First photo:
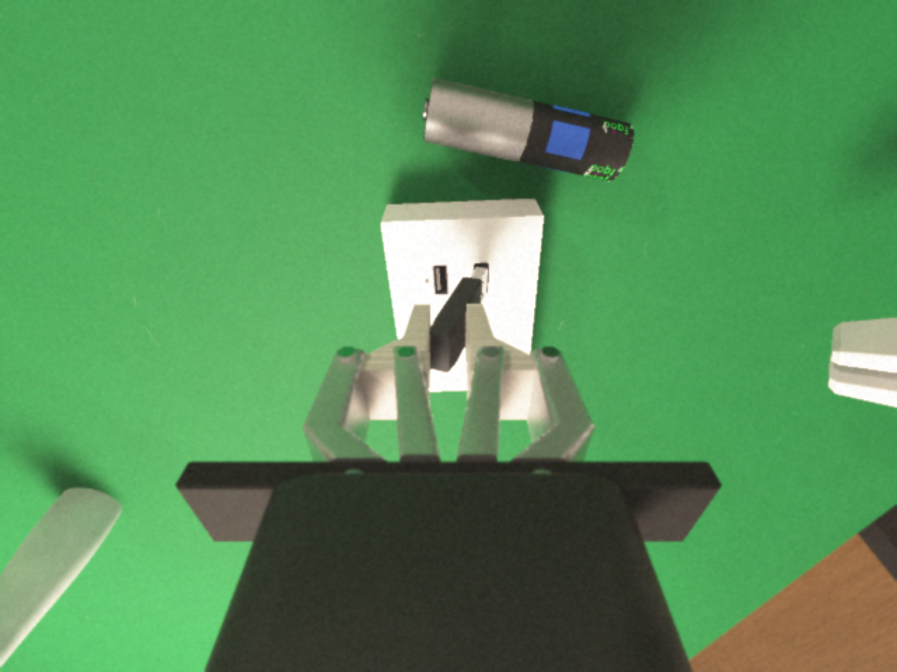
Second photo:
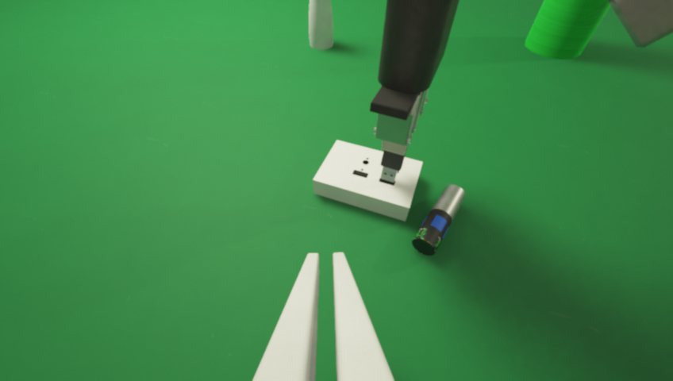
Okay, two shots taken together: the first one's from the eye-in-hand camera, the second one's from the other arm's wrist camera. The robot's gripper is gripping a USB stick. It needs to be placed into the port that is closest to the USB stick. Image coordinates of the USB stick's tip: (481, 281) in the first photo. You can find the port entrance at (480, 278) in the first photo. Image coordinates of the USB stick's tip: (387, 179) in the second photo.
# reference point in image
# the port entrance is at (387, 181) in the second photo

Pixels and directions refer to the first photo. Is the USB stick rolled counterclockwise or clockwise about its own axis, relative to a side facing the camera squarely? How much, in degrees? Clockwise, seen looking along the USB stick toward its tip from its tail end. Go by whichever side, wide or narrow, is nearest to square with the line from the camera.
counterclockwise, 23.8 degrees
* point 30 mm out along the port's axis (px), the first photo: (486, 324)
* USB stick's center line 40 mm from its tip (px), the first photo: (444, 343)
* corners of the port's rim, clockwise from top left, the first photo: (474, 264), (487, 264), (486, 292), (474, 292)
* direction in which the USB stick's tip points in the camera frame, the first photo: [0.34, -0.57, 0.75]
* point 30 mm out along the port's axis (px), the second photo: (392, 154)
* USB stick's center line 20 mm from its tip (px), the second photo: (393, 157)
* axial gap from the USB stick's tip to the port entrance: 2 mm
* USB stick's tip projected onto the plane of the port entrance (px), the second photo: (387, 181)
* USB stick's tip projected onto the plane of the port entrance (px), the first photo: (480, 278)
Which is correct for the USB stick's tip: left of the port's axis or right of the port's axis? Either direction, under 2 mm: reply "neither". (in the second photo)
neither
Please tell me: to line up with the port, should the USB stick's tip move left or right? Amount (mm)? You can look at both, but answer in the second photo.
0 mm
